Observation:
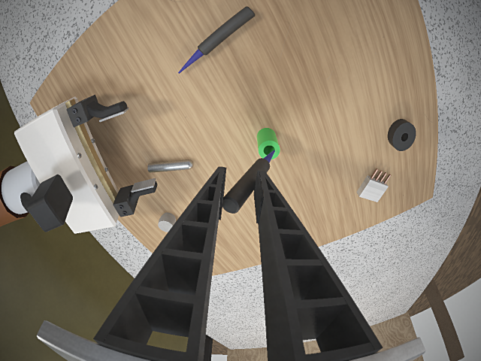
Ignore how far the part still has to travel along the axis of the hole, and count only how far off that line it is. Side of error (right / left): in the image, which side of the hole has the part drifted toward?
Right
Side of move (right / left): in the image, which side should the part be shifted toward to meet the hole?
Left
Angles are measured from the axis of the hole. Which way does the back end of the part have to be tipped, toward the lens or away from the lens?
Away from the lens
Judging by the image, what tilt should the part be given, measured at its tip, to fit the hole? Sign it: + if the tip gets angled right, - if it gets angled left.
-22°
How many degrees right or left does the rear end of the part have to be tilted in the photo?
22° right.
